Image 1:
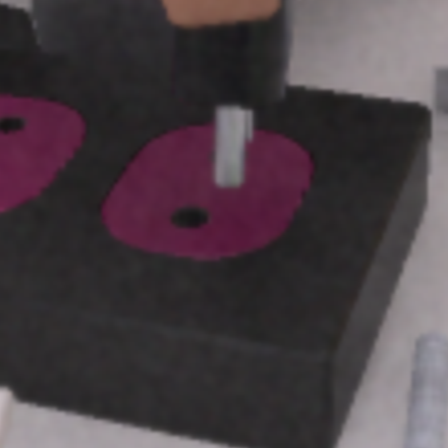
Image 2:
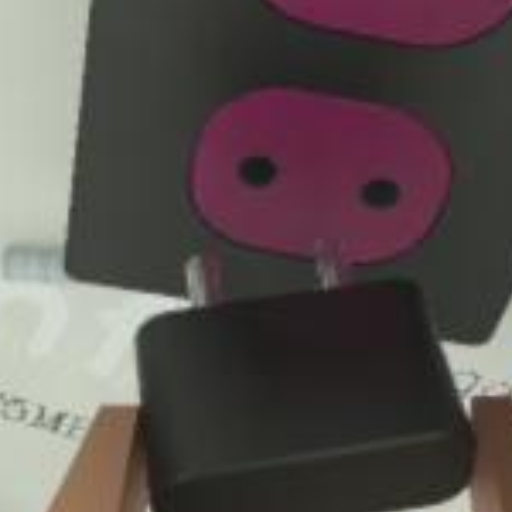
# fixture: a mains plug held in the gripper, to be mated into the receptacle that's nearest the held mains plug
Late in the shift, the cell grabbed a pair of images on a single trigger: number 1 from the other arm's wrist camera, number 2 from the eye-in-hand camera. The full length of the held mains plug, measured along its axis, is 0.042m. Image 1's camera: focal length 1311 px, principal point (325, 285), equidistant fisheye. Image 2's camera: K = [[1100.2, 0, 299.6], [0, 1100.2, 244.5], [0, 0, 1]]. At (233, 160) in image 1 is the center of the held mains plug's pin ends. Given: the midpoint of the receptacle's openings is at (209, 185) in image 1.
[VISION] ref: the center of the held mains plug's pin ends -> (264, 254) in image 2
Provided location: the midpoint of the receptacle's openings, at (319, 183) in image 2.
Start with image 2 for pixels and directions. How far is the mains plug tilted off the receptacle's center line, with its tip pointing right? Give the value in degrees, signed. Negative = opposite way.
-11

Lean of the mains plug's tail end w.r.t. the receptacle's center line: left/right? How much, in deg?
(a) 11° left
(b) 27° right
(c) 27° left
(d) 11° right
d

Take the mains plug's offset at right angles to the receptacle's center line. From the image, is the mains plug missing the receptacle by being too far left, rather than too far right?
Yes

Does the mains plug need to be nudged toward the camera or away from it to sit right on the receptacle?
Toward it

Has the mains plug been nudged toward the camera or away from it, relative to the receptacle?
Away from it

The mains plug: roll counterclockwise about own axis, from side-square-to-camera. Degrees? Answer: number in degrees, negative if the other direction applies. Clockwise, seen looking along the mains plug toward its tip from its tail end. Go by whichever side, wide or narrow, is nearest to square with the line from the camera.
-7

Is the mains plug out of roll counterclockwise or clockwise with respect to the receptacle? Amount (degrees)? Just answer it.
Counterclockwise, 14°

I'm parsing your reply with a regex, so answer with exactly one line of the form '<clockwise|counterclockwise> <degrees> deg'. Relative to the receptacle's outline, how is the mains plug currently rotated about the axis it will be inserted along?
counterclockwise 14 deg

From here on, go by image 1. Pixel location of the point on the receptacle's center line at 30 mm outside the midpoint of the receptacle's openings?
(201, 21)

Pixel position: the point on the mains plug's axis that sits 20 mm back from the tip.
(237, 35)

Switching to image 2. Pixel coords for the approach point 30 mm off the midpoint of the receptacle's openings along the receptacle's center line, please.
(318, 328)

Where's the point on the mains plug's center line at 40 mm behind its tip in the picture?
(315, 481)

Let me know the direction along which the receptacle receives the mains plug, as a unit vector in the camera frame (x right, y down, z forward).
[0.02, -0.67, 0.74]

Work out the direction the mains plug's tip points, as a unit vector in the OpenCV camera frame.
[-0.18, -0.69, 0.70]

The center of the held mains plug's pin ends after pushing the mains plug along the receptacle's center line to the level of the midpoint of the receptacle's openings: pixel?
(266, 209)

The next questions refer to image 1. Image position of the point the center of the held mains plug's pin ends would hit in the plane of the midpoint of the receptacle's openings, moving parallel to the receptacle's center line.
(236, 214)
